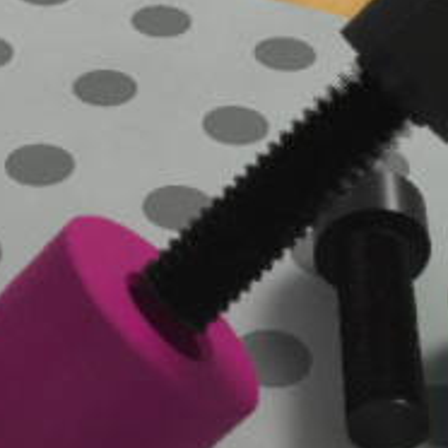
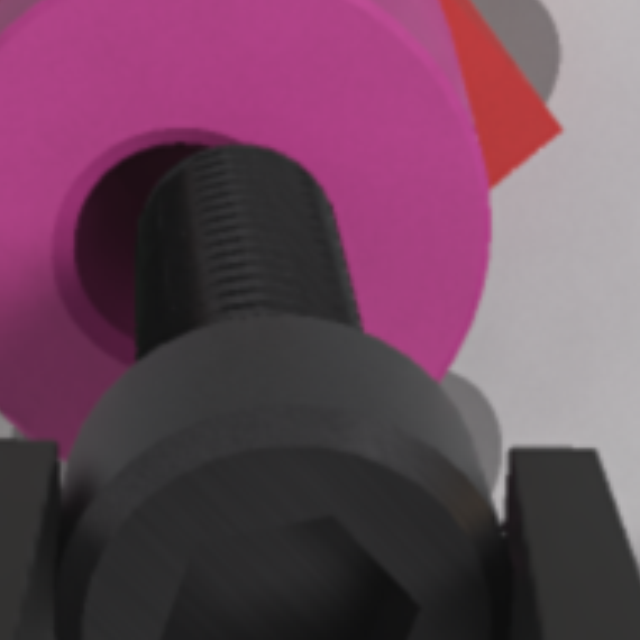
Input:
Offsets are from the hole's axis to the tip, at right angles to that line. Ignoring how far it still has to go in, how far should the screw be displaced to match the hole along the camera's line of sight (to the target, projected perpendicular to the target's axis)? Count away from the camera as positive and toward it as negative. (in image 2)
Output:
+2.4 mm

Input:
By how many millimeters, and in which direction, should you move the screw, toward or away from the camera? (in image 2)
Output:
2.4 mm away from the camera

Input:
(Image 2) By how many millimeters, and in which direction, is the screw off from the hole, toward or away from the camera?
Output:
2.4 mm toward the camera

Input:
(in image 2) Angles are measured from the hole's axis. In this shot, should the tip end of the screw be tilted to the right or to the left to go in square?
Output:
It should be tilted to the right.

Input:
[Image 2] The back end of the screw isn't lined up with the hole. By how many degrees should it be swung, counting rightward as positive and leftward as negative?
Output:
-3°

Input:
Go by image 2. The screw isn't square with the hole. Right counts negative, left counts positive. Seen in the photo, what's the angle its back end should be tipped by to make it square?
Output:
3°

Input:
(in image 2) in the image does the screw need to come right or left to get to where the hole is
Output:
left

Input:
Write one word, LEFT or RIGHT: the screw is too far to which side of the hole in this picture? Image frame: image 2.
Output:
RIGHT

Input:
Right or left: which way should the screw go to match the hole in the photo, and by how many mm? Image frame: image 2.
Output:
Left, 5.2 mm
